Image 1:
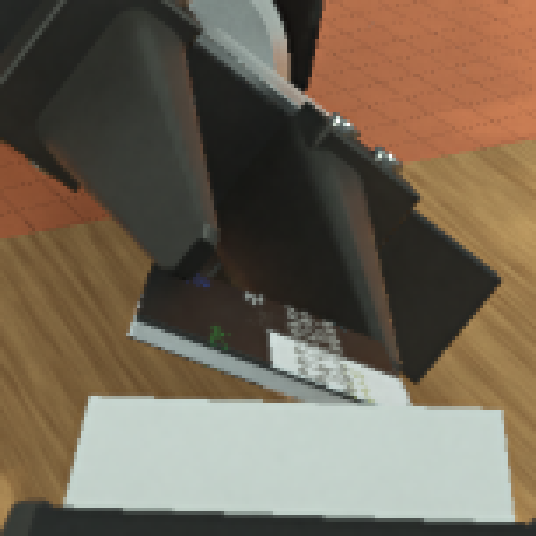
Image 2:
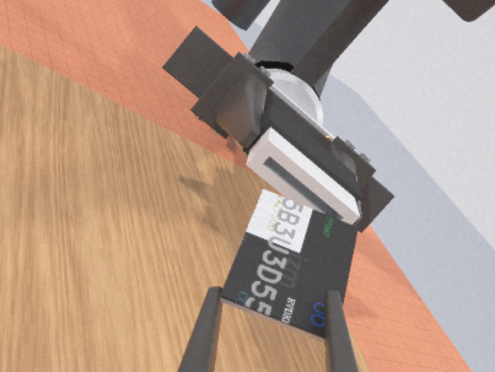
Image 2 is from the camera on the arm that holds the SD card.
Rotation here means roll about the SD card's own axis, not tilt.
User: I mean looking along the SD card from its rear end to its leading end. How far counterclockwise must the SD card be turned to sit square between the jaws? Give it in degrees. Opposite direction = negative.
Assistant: +17
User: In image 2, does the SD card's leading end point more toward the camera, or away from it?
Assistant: Away
